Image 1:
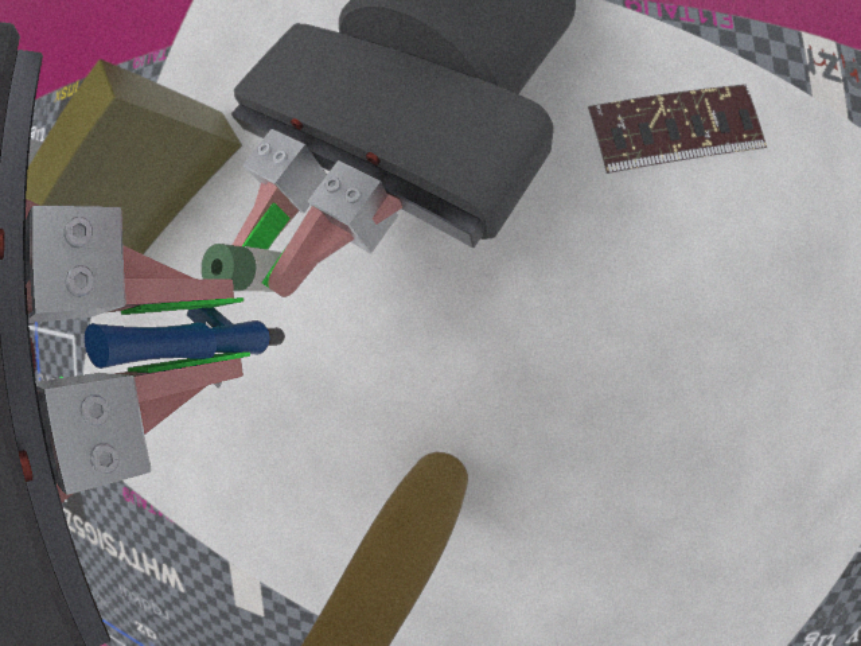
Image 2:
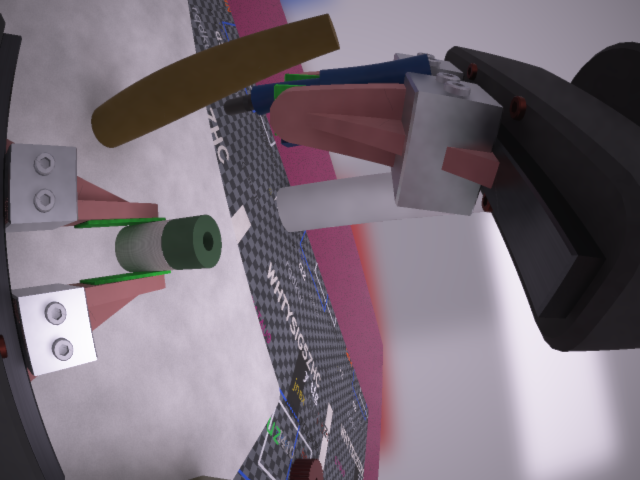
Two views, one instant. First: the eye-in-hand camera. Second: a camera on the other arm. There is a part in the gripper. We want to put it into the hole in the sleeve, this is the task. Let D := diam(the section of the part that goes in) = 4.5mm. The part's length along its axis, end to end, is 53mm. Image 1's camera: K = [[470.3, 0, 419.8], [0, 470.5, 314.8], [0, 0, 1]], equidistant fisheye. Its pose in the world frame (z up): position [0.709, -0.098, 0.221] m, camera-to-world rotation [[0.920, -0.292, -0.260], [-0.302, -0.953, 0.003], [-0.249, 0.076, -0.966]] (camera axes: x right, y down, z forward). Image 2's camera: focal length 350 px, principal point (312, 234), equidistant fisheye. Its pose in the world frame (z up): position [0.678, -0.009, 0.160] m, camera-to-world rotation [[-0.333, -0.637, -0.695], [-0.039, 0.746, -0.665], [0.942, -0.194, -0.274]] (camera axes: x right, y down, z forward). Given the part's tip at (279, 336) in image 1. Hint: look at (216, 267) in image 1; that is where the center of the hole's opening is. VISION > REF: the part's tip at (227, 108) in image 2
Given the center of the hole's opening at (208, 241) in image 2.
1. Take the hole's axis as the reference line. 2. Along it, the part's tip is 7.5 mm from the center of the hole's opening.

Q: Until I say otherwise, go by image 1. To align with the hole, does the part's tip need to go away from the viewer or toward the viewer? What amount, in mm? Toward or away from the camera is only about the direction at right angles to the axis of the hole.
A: Away, 30 mm
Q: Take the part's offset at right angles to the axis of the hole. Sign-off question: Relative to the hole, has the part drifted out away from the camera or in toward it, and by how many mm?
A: In toward the camera, 30 mm
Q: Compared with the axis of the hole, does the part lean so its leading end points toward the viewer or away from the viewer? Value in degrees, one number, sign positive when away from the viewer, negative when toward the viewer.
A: 1
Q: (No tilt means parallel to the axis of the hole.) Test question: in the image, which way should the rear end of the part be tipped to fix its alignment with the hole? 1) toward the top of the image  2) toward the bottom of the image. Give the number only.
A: 2
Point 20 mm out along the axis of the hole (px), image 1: (165, 263)
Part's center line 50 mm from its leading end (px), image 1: (108, 345)
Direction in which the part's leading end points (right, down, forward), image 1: [0.33, 0.01, 0.94]
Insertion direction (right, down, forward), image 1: [0.34, -0.03, 0.94]
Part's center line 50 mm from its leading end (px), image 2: (419, 71)
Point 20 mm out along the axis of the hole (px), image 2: (279, 234)
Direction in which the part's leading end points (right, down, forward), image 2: [-0.95, 0.08, 0.30]
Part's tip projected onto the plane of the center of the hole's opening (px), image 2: (203, 114)
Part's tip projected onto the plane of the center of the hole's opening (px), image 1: (296, 334)
